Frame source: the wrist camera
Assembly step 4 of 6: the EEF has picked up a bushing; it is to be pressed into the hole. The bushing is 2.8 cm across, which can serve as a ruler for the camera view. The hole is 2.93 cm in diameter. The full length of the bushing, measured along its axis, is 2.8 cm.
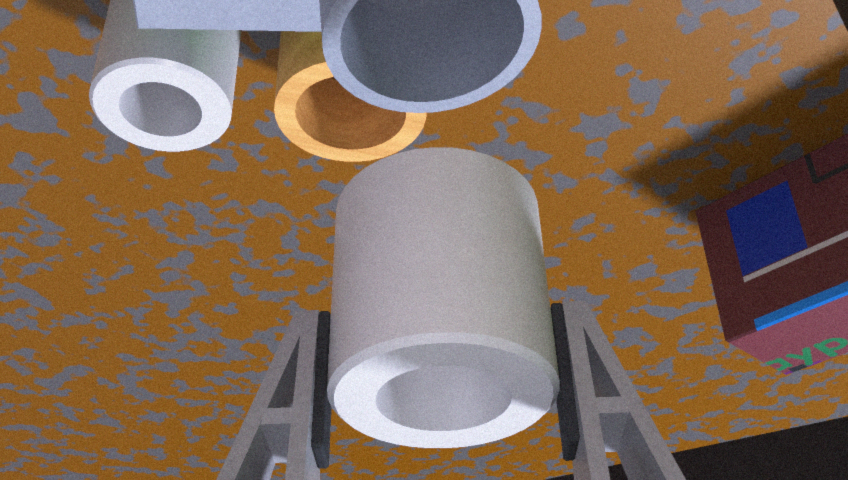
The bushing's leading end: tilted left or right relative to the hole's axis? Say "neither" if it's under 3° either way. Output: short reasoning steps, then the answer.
Leading end at (437, 216)
20 mm back along its center line: (441, 340)
If it were straight, that would be at (456, 345)
The difference has a component of 13.4 px left
At about 7.92 px/mm, that's 13.4 / 7.92 = 1.7 mm
Its back end leans asin(1.7 / 20) = 5° that way, so its leading end points right
Answer: Right
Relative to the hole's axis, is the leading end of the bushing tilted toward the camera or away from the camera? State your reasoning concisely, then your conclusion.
If it were straight, the bushing would be seen about 56° from end-on
It's seen about 51° from end-on
Its back end leans 56 - 51 = 5° toward the camera, so its leading end points away from the camera
Answer: Away
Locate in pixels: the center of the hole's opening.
(432, 39)
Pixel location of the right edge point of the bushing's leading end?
(537, 207)
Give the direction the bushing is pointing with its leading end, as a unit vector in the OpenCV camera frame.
[-0.02, -0.79, 0.61]
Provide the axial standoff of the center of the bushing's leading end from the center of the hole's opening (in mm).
33.9 mm
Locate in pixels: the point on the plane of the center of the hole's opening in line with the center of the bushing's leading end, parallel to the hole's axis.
(411, 41)
